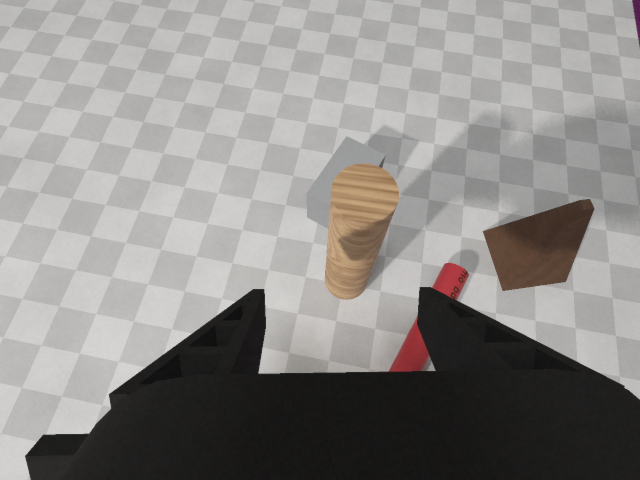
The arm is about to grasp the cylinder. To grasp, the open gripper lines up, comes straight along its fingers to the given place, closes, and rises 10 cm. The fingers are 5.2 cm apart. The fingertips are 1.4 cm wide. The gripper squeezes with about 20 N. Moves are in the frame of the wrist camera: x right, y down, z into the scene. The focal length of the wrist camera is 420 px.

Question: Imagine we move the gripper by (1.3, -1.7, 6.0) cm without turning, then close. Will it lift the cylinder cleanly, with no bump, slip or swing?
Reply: Yes.
